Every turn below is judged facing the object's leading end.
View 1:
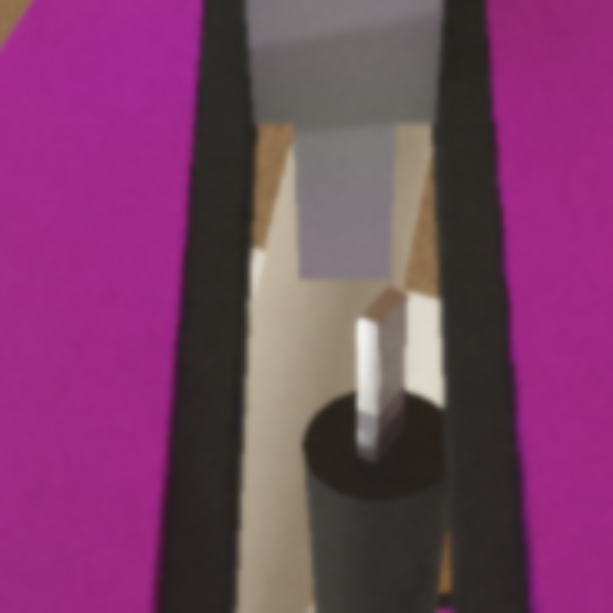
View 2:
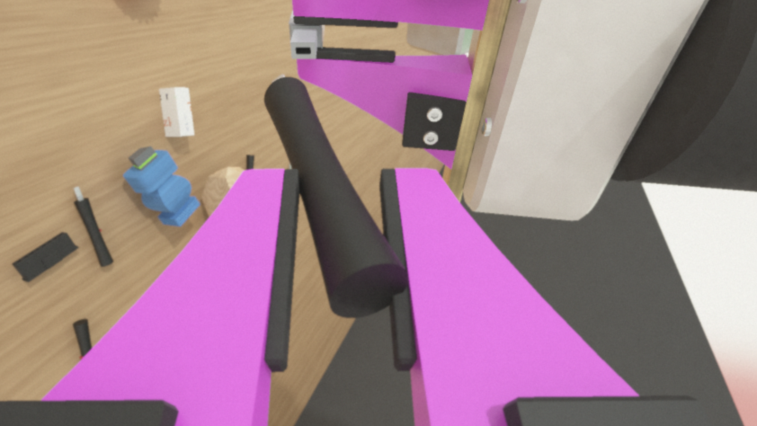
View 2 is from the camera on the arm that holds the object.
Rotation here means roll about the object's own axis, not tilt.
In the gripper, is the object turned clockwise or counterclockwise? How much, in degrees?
clockwise, 30 deg
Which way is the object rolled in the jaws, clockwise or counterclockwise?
clockwise
